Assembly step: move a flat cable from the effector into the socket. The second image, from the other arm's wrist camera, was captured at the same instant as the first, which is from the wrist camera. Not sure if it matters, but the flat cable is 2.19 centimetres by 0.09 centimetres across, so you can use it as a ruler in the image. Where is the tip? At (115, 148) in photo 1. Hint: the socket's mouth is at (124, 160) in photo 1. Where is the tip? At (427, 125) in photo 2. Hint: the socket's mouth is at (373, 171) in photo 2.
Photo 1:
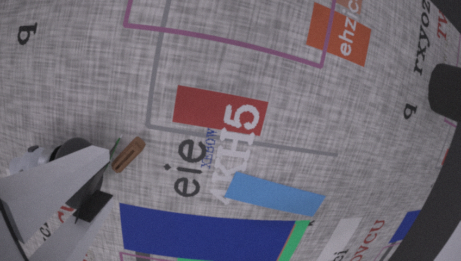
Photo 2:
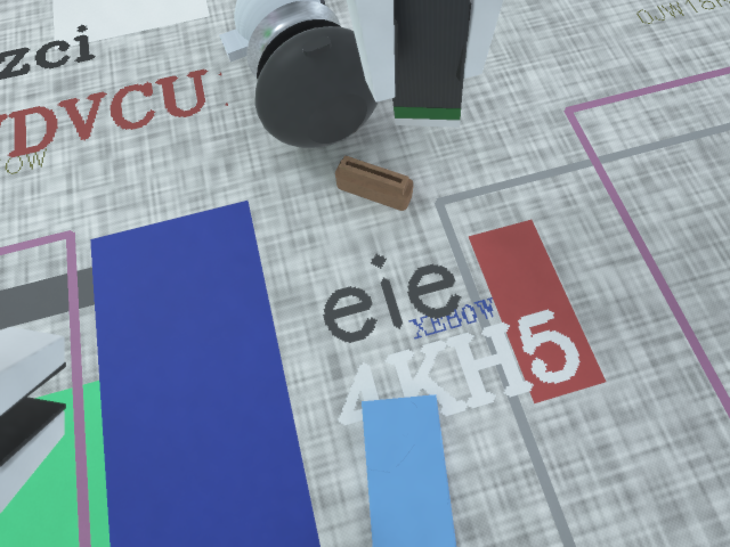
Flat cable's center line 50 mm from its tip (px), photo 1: (80, 207)
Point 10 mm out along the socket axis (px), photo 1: (119, 166)
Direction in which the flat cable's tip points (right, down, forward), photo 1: [-0.13, -0.41, 0.90]
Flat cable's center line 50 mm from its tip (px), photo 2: (424, 3)
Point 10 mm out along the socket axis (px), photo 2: (373, 156)
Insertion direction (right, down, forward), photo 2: [0.02, 0.38, 0.93]
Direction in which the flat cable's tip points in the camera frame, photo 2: [0.12, 0.33, 0.94]
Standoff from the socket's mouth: 22.6 mm
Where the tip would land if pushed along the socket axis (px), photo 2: (422, 162)
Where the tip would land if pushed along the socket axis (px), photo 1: (126, 135)

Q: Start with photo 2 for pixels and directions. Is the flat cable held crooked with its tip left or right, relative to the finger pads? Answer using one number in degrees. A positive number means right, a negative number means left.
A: +6.4

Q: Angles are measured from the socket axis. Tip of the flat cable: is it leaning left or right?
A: Right.

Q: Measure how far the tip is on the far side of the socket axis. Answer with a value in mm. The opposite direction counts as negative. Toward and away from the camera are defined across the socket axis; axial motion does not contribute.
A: +5.0

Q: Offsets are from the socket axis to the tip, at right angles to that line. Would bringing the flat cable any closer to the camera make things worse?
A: No

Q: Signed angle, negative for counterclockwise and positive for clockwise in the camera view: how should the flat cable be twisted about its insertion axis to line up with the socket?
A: 14.7°

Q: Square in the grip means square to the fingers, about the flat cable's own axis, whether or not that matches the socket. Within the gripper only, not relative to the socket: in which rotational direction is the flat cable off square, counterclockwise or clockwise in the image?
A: Clockwise

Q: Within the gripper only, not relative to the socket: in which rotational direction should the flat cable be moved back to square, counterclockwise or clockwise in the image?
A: Counterclockwise

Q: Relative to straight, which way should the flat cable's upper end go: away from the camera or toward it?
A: Its upper end should go away from the camera.

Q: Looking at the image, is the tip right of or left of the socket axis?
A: Right

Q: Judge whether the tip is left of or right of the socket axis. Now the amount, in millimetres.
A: Right, 18.5 mm
